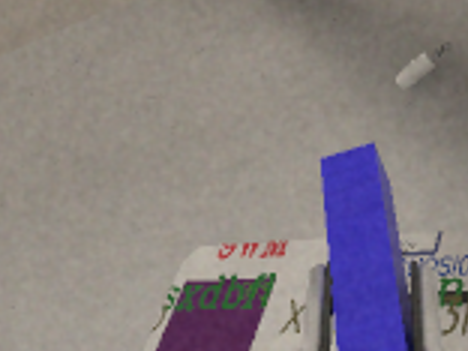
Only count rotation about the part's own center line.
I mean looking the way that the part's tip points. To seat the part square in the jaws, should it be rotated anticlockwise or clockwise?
Clockwise
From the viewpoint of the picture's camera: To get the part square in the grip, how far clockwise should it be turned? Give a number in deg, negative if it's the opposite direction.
16.9
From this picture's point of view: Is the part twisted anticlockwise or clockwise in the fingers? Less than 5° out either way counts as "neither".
Anticlockwise
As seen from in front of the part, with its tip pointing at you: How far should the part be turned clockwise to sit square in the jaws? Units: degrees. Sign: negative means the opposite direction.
-16.9
